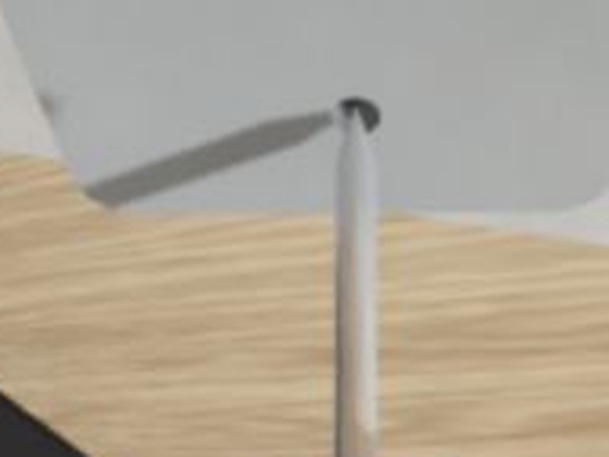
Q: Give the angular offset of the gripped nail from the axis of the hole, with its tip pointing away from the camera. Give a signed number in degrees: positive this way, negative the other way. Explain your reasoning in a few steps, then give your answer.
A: If it were straight, the gripped nail would be seen about 46° from end-on
It's seen about 62° from end-on
Its back end leans 62 - 46 = 16° farther from the camera, so its tip points closer to the camera
Answer: -16
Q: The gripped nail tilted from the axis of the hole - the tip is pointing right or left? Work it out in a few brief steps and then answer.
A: Tip at (355, 110)
30 mm back along its center line: (355, 387)
If it were straight, that would be at (345, 353)
The difference has a component of 11.8 px right
At about 10.19 px/mm, that's 11.8 / 10.19 = 1.2 mm
Its back end leans asin(1.2 / 30) = 2° that way, so its tip points left
Answer: Left
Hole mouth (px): (355, 116)
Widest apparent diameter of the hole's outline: 51 px
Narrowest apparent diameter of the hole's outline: 37 px
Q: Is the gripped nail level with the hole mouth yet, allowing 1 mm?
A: Yes
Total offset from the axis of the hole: 1.2 mm
